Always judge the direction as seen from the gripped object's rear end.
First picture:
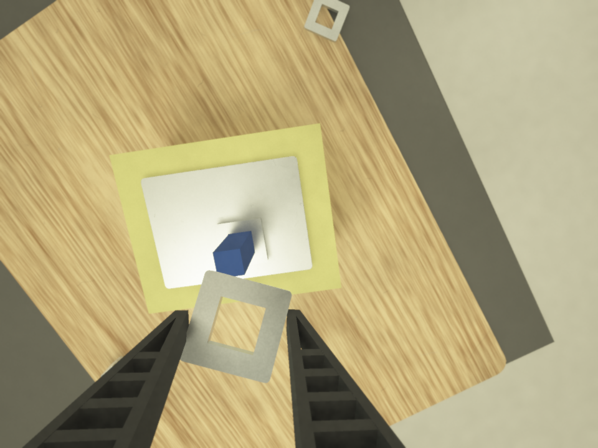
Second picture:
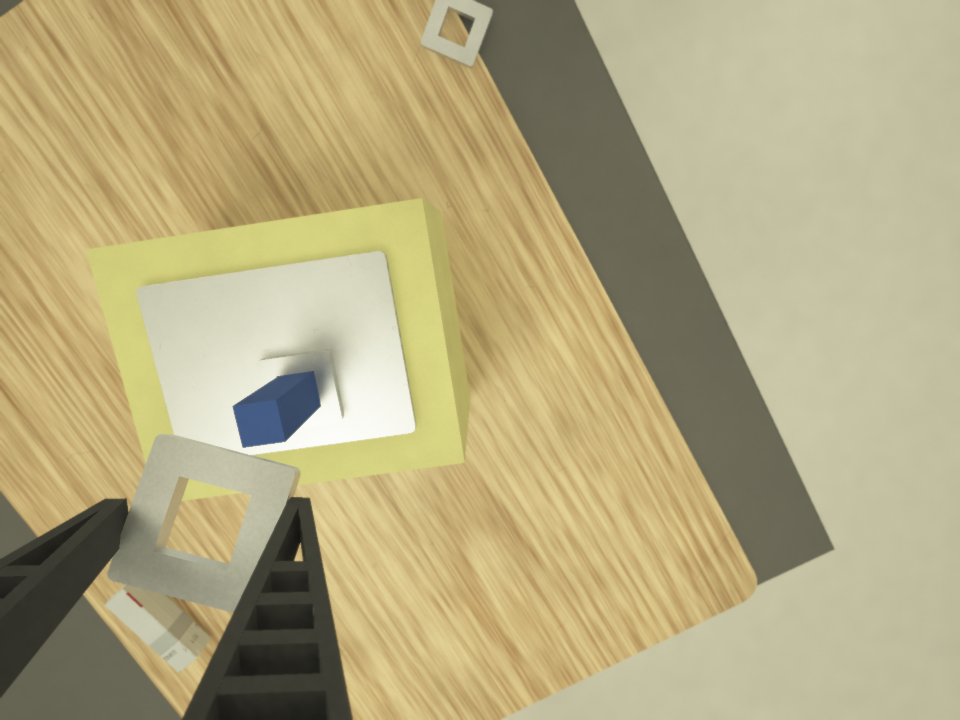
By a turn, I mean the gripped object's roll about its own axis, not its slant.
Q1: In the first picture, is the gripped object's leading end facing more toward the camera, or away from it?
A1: away
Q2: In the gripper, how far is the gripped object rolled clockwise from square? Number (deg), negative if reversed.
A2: 15
